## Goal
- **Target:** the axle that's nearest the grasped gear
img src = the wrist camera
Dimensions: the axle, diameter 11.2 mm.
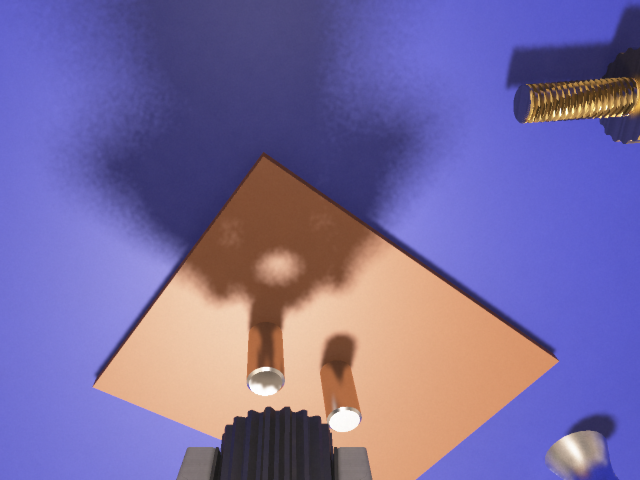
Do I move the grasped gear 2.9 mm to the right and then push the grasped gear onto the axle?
No. That move goes the wrong way. Swing the grasped gear's back end 3 degrees to the right and 10 degrees toward the viewer, pivoting on its leading end. Move the grasped gear 2.9 mm to the left. Then slide it straight on.
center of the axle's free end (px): [265, 383]
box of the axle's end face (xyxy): [249, 371, 282, 395]
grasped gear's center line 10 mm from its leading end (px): [276, 475]
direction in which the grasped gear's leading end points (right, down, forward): [-0.05, -0.63, 0.77]
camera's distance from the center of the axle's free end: 14.7 cm
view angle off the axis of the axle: 45 degrees
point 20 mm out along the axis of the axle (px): [266, 440]
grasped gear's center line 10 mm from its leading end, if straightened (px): [278, 471]
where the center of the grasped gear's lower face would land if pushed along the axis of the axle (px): [275, 382]
